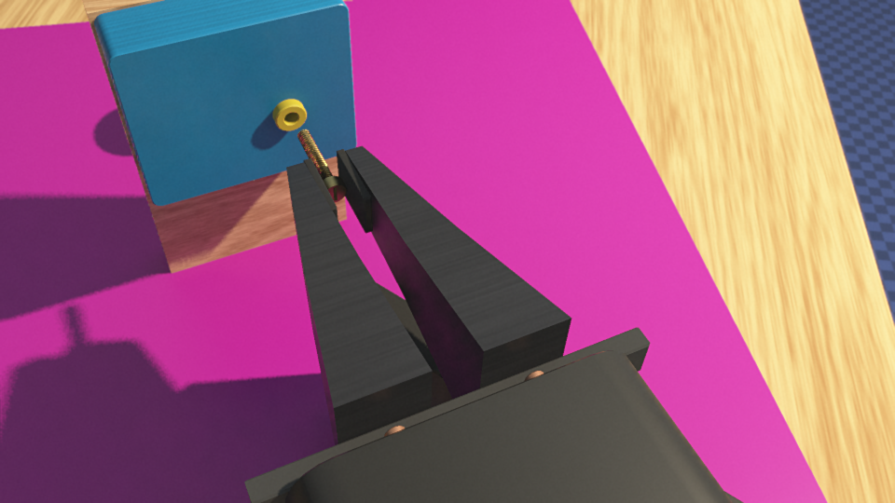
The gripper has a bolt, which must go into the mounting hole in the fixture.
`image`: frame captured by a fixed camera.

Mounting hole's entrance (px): [291, 118]
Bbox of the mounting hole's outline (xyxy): [284, 112, 298, 124]
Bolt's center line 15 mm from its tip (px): [320, 165]
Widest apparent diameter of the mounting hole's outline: 15 px
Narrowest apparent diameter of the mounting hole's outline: 11 px
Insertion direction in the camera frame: [-0.43, -0.69, 0.58]
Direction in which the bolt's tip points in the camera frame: [-0.43, -0.70, 0.58]
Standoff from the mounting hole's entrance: 8.9 mm
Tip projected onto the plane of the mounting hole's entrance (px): [293, 116]
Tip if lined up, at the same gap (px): [301, 136]
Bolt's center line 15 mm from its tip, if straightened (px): [319, 165]
